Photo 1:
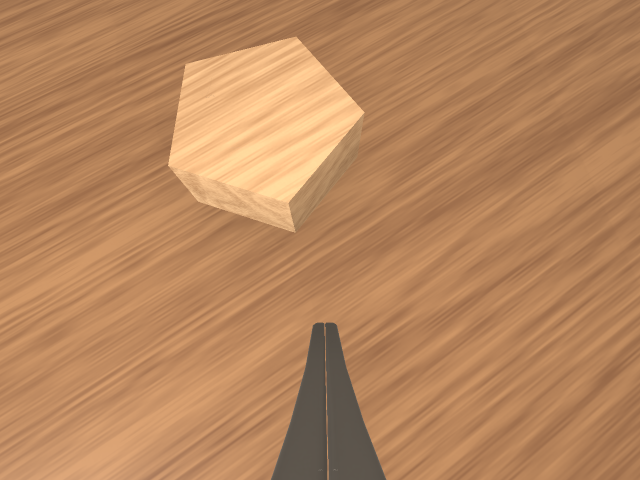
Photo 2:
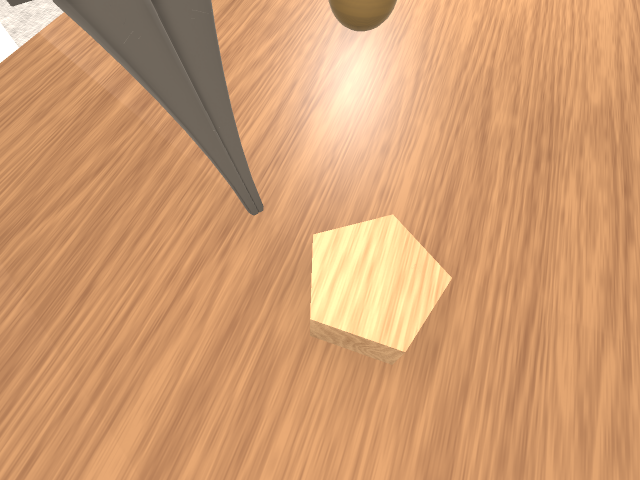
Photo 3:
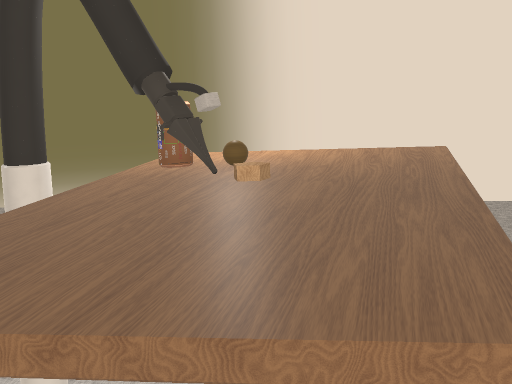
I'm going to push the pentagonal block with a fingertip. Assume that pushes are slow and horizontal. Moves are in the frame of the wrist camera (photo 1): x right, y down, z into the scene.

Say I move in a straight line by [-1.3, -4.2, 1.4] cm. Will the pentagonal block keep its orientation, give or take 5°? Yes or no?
Yes
